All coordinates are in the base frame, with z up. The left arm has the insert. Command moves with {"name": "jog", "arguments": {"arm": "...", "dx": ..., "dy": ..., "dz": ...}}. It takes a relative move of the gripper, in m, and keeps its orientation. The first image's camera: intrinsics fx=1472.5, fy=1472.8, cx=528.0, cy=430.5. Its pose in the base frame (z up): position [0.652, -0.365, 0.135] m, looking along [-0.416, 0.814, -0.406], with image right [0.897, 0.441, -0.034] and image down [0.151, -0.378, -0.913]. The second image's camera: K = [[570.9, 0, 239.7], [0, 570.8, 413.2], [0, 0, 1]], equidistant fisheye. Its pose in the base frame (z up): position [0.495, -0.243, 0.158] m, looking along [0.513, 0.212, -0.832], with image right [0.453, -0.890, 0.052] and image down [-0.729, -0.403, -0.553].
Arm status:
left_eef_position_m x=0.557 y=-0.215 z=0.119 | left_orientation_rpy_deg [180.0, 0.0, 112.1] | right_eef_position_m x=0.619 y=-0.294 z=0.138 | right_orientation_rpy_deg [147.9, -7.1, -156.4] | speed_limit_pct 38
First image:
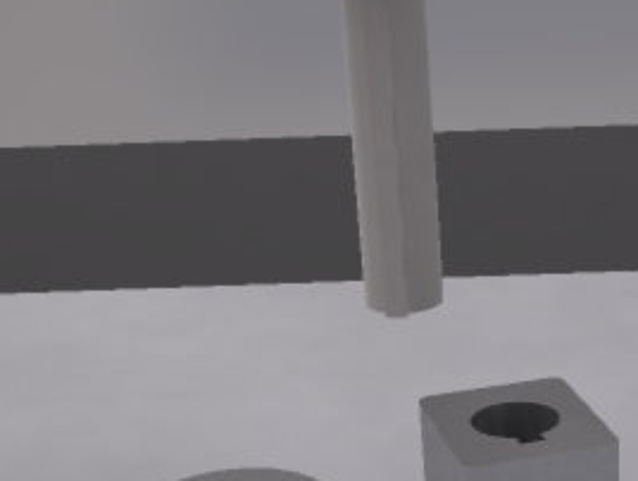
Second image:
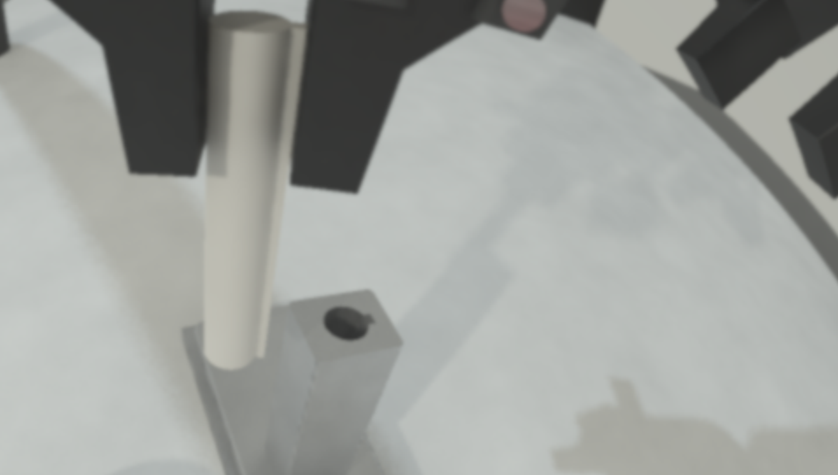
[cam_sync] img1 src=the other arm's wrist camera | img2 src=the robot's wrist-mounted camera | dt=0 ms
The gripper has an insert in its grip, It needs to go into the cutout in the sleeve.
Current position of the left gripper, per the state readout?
x=0.557 y=-0.215 z=0.119
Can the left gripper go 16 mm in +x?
{"name": "jog", "arguments": {"arm": "left", "dx": 0.016, "dy": 0.000, "dz": 0.000}}
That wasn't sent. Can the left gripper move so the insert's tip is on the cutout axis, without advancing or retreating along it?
{"name": "jog", "arguments": {"arm": "left", "dx": 0.024, "dy": -0.016, "dz": 0.000}}
